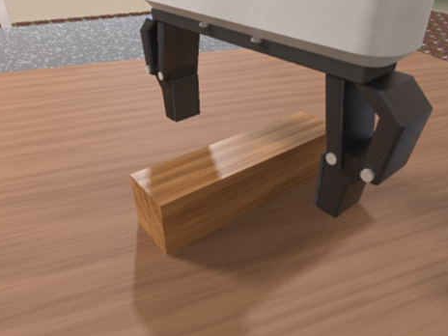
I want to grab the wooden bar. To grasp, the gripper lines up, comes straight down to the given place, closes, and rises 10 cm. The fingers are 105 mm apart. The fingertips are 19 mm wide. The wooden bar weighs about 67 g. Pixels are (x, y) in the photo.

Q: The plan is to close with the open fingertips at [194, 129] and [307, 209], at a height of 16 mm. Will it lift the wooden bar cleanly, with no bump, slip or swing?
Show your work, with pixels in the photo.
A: Way in: clear.
The fingers overlap it by 14 mm from their tips.
Width at the pads: 29 mm
Once gripped, the pads press on it head-on.
Weight: about 67 g
Center of mass: [244, 171], 4 mm horizontally from the middle of where it's gripped
The pads can hold that.
Answer: Yes
